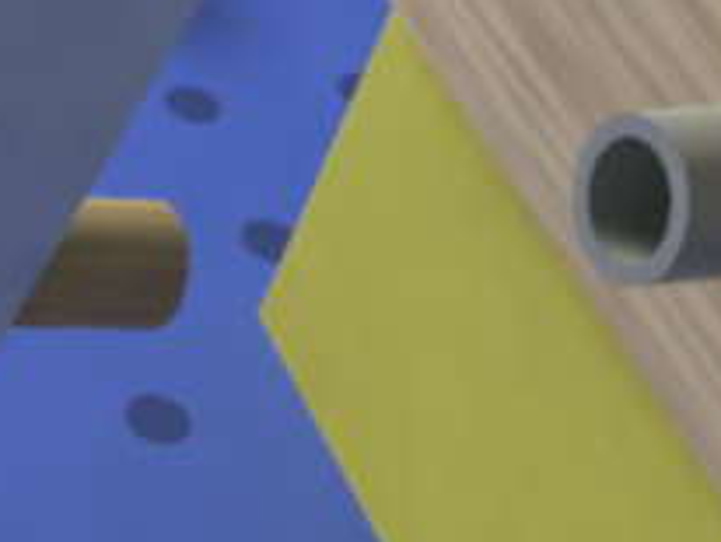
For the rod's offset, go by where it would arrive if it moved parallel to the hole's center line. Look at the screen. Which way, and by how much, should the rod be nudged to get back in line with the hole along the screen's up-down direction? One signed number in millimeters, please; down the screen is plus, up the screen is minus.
-2 mm
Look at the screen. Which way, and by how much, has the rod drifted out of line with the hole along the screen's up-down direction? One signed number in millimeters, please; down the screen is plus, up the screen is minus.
+2 mm
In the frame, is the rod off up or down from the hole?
down
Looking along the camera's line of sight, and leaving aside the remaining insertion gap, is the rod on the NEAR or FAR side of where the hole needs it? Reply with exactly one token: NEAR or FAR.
FAR
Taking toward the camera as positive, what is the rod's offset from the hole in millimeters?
-5 mm
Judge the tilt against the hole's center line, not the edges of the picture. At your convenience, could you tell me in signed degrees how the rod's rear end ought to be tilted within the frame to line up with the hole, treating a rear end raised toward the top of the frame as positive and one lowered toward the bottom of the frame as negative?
-6°
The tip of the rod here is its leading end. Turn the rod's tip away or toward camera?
toward
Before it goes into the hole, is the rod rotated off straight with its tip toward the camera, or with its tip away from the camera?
It's rotated with its tip away from the camera.
